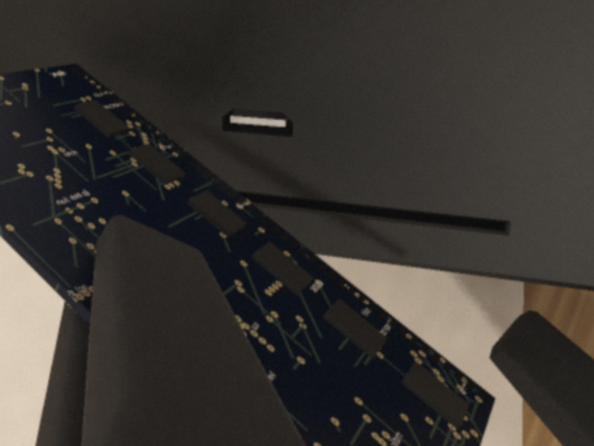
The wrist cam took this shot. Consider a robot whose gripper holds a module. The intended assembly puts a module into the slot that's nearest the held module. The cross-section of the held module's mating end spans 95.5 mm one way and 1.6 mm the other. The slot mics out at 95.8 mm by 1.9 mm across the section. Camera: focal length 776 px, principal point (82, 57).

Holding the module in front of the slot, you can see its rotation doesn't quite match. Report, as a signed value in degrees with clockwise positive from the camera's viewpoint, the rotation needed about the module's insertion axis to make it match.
-29 degrees

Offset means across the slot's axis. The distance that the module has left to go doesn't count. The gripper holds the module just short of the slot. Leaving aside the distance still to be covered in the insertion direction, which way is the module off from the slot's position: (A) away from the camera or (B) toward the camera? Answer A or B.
B

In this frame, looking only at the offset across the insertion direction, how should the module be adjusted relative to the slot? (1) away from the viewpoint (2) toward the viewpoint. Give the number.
1

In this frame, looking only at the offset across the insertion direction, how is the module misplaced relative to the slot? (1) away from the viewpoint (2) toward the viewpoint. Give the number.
2

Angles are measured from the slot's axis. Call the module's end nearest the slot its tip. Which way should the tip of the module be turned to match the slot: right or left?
Left

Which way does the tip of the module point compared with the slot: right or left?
Right

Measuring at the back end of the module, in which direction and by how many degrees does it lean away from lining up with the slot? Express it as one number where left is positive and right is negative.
+17°
